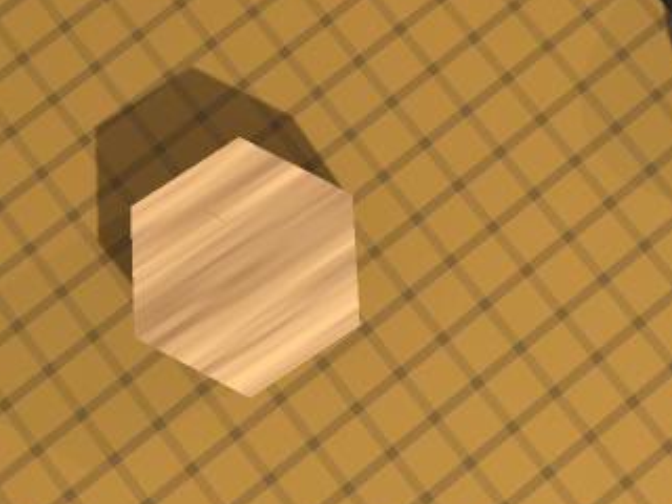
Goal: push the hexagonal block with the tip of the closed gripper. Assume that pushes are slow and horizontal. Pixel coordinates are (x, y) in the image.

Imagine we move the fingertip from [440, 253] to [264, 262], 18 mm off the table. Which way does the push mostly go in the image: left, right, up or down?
left

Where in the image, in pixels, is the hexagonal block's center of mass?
[251, 262]

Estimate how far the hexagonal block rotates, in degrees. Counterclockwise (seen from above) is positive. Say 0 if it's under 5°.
0
